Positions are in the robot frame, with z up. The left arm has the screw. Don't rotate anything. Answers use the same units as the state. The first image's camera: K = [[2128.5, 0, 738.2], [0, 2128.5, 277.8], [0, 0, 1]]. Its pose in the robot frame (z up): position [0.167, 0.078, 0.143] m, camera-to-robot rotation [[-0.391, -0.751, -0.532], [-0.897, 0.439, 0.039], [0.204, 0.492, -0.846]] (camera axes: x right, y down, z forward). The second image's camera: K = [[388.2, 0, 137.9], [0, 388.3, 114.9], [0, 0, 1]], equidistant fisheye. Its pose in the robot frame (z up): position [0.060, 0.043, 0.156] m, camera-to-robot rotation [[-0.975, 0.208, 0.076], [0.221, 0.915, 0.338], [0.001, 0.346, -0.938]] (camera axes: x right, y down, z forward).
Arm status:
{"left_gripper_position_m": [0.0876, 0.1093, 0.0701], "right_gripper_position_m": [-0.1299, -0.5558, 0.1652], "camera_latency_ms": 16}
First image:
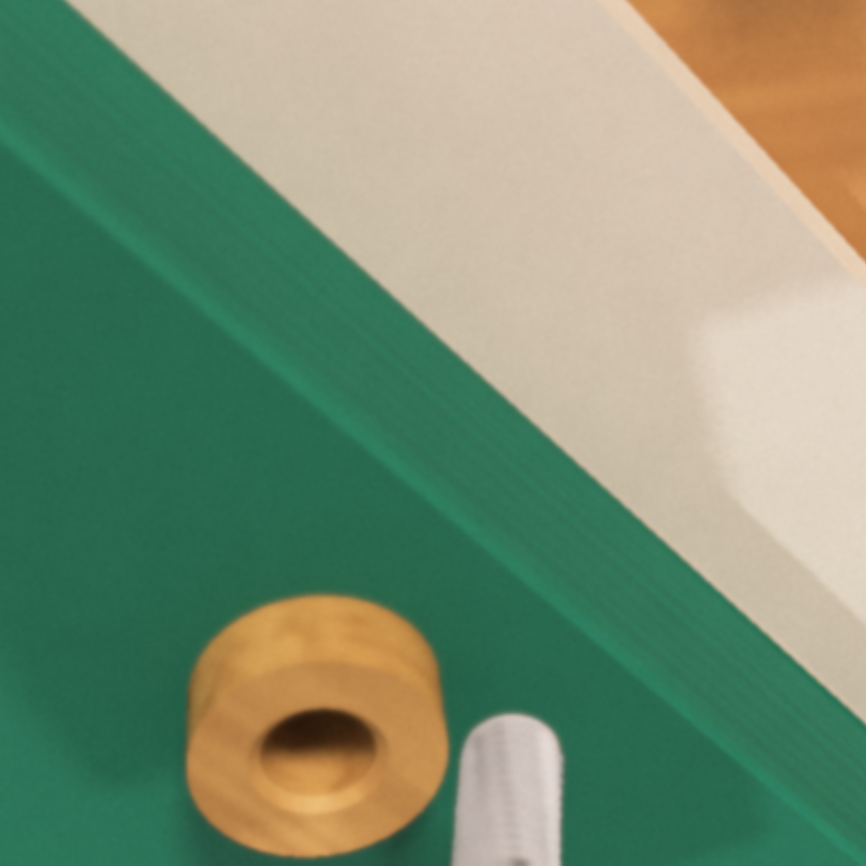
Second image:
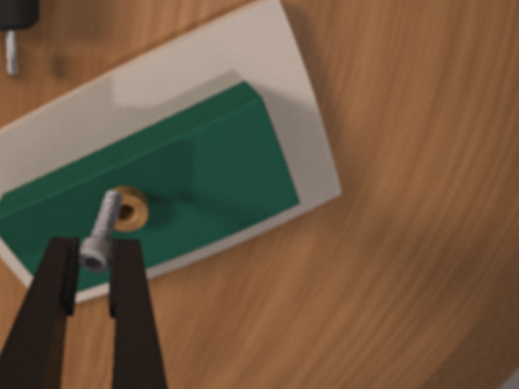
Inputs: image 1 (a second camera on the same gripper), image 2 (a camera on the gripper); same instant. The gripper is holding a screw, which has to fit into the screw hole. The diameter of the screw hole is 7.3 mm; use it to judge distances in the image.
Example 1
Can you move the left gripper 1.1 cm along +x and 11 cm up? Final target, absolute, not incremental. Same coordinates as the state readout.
[0.0986, 0.1093, 0.1801]
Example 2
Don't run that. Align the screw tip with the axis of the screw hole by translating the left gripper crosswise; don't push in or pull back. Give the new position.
[0.0871, 0.1222, 0.0701]
